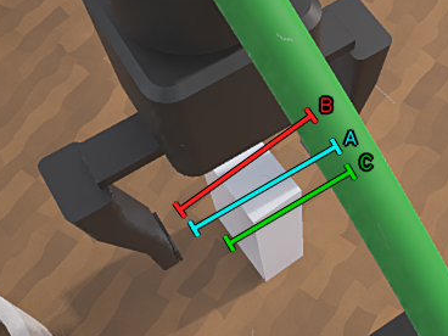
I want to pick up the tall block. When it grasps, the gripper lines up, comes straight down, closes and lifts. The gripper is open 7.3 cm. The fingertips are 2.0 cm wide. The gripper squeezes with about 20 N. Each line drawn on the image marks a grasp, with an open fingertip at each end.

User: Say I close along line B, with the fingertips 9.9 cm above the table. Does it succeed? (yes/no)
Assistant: no
